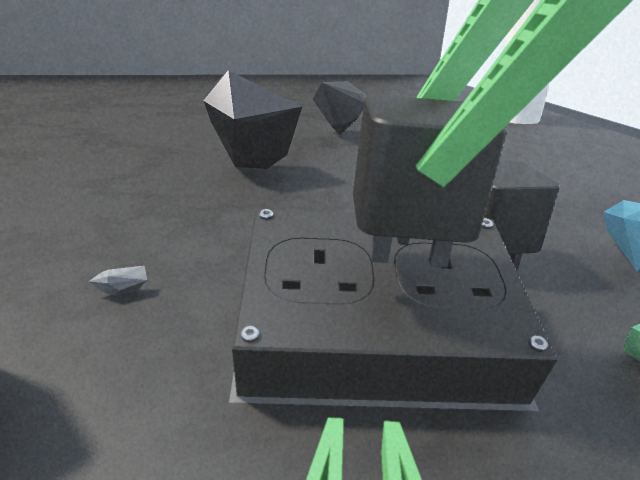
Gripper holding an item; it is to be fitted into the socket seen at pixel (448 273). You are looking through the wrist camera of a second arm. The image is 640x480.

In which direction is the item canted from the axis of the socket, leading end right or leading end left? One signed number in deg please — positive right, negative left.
2

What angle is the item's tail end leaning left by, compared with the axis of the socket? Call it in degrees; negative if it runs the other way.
2
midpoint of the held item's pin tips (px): [404, 249]
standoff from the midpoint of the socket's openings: 0.0115 m

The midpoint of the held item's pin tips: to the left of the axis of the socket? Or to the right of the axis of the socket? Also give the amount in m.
left, 0.0189 m
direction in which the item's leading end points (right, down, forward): [-0.08, 0.88, 0.48]
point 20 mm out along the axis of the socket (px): [460, 235]

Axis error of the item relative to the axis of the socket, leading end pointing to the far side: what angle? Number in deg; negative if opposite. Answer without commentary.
-11

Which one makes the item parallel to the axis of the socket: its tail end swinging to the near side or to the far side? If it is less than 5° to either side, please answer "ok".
near side
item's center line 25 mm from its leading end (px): [415, 190]

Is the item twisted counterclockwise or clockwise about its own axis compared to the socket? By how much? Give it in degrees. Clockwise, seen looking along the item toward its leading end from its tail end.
clockwise, 1°
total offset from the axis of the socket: 0.0200 m
